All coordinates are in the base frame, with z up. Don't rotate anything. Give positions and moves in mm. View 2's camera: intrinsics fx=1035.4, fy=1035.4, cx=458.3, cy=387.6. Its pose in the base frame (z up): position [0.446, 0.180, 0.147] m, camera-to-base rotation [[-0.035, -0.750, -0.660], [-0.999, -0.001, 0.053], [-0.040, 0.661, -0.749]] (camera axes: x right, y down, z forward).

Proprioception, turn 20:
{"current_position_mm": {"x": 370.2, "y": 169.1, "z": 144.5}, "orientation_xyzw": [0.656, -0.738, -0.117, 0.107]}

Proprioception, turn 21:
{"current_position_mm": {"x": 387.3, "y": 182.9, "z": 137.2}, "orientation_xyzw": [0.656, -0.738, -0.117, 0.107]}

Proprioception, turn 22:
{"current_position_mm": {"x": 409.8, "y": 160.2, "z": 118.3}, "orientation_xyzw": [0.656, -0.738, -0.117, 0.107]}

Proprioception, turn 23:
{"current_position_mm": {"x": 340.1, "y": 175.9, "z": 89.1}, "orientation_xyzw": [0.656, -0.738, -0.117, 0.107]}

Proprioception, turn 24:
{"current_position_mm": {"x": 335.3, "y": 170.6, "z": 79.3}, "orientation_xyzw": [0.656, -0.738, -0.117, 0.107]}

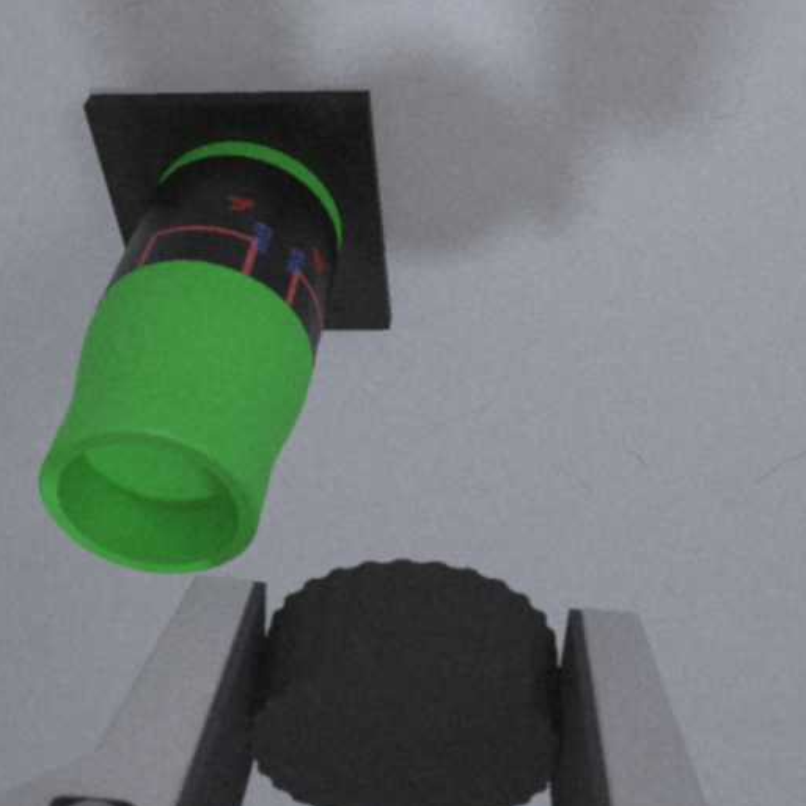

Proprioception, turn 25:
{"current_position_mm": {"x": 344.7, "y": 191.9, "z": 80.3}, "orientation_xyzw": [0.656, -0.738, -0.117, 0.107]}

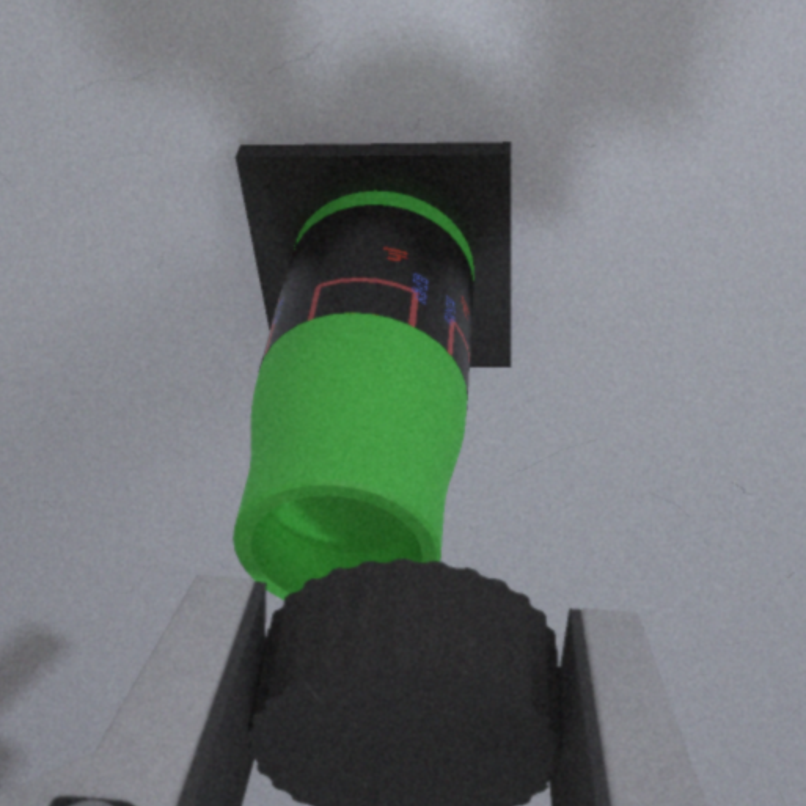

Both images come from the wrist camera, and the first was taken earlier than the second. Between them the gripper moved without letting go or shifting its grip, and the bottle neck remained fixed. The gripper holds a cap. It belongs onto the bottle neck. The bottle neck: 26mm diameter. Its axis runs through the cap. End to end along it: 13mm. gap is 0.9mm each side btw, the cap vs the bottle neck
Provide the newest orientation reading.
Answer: [0.656, -0.738, -0.117, 0.107]
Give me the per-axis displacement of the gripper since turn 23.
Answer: {"x": 4.6, "y": 16.0, "z": -8.8}
